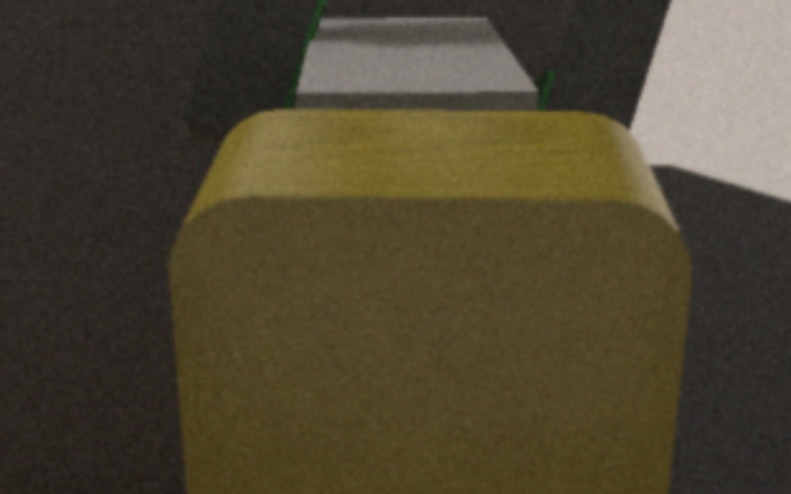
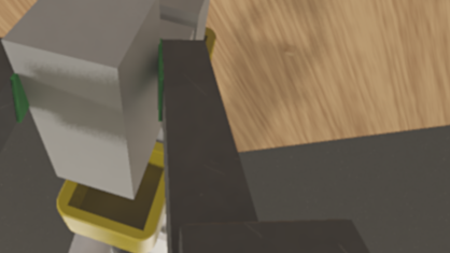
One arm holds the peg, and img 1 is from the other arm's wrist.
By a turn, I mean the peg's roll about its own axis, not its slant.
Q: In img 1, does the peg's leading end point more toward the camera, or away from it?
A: Toward
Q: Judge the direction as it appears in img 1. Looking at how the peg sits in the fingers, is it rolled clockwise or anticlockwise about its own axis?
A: Anticlockwise
